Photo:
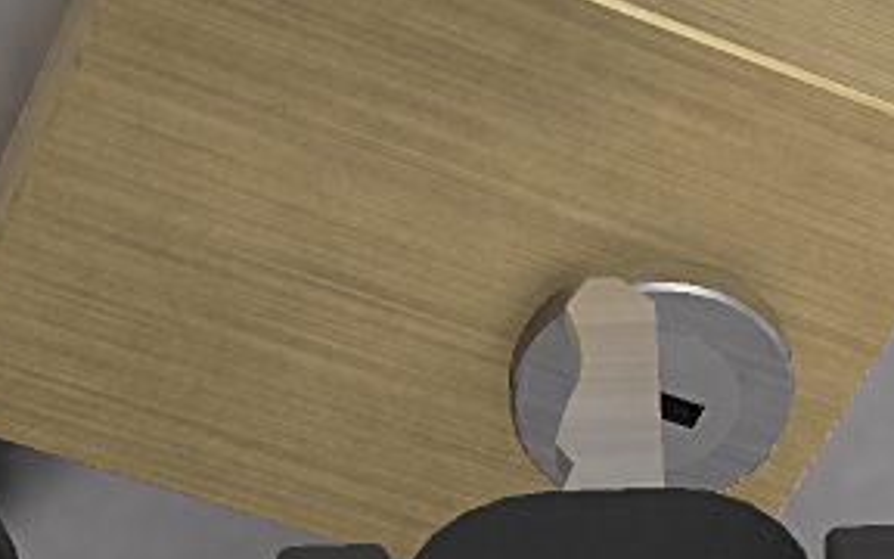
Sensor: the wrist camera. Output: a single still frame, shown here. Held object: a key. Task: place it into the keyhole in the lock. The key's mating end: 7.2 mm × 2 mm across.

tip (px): [603, 289]
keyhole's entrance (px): [654, 402]
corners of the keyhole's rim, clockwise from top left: [615, 375], [706, 406], [692, 428], [601, 399]
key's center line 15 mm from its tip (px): [605, 430]
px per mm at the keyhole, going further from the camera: 10.4
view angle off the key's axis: 37.1°
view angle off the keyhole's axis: 39.8°
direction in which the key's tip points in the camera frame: [-0.07, -0.43, 0.90]
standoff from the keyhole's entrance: 5.4 mm
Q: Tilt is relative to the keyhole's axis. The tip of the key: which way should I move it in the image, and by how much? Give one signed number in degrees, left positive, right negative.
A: 1.9°
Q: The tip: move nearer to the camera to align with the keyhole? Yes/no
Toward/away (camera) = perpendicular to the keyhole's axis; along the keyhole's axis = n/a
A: no
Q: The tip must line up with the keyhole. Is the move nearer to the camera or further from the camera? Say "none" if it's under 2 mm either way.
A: further
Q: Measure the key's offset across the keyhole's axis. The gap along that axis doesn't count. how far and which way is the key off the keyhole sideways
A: 3.0 mm left
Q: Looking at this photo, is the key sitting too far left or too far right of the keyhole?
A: It's sitting too far left.
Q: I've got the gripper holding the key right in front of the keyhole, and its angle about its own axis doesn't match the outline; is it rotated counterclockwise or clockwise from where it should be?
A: It's rotated 26.1° counterclockwise from where it should be.
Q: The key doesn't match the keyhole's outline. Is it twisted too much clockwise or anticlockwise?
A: anticlockwise
